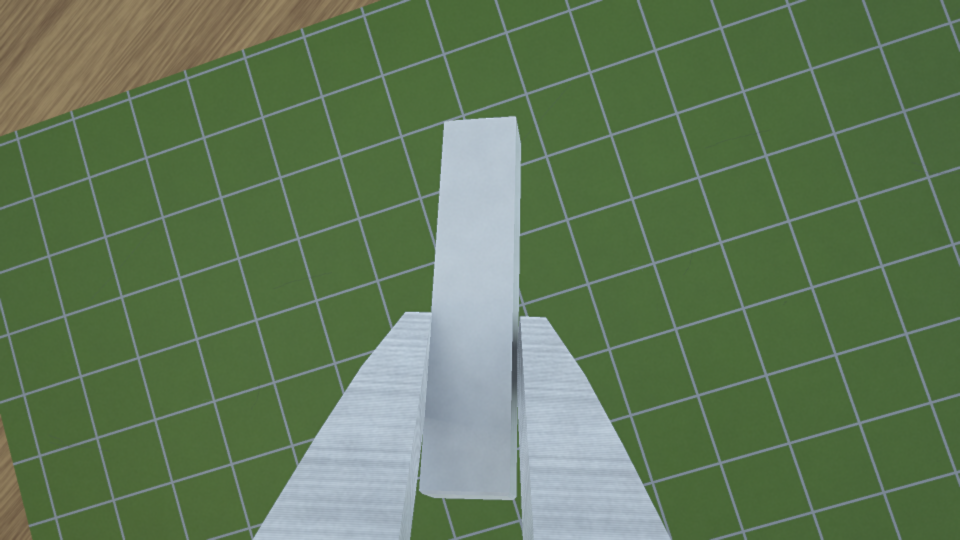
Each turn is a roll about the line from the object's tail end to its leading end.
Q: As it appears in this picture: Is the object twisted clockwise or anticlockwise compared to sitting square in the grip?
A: Anticlockwise
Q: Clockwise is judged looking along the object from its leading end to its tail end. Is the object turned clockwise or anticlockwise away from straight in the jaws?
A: Clockwise
